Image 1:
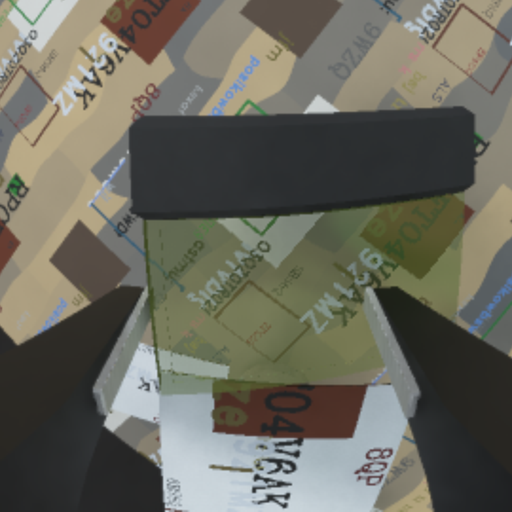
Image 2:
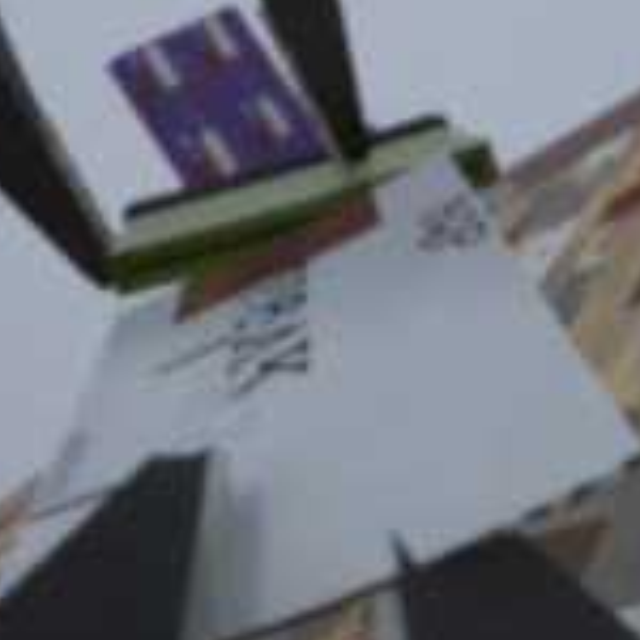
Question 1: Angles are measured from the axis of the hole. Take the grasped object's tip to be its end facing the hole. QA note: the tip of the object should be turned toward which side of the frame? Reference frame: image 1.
Left
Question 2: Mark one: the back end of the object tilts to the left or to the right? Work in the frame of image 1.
left
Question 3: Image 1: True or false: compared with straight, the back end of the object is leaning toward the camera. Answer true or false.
false
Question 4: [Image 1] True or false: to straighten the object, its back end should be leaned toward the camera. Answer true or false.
true
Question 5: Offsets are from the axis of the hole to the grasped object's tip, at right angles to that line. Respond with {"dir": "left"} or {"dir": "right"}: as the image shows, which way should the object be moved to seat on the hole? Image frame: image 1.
{"dir": "right"}
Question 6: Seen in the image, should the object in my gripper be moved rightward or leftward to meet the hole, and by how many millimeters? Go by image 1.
Rightward, 4.2 mm
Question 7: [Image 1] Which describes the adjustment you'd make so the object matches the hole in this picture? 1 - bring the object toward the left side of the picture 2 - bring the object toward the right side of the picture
2
